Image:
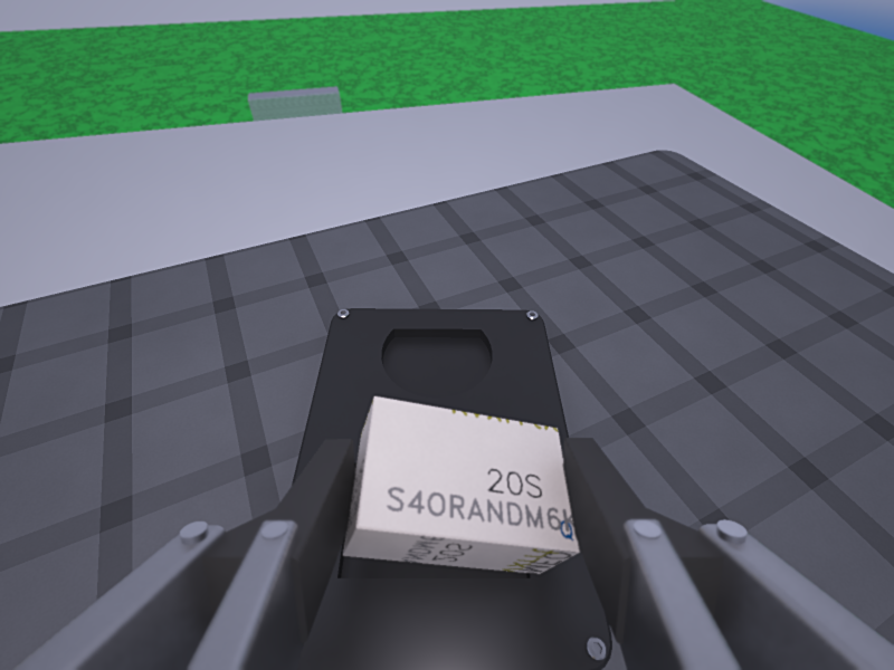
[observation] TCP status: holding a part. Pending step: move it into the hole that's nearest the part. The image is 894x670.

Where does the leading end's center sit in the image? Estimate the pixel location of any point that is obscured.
(446, 501)
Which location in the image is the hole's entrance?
(434, 515)
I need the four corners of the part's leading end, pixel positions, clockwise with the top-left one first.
(362, 436), (524, 461), (537, 572), (344, 554)
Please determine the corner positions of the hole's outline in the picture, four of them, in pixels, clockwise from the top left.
(354, 462), (516, 463), (530, 578), (337, 578)
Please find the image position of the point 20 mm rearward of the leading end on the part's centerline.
(469, 474)
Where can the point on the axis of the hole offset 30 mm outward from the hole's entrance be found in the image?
(434, 474)
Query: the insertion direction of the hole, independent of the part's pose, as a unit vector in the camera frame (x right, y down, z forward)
[-0.02, 0.68, 0.74]
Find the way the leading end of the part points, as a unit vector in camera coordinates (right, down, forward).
[-0.30, 0.63, 0.72]
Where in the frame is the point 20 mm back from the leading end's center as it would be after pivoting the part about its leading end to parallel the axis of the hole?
(447, 471)
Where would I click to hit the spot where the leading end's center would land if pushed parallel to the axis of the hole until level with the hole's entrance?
(445, 523)
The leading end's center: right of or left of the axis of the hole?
Right
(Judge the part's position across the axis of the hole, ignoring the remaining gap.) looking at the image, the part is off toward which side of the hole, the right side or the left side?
the right side
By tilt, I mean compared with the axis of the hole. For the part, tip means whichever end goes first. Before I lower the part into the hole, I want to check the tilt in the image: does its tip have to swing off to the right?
Yes
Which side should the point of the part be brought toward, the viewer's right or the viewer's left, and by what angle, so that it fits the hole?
The viewer's right, 16°
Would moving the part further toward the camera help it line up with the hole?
No
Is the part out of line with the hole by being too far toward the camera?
Yes
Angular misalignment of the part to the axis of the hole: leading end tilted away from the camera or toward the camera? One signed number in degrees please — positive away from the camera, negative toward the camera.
1
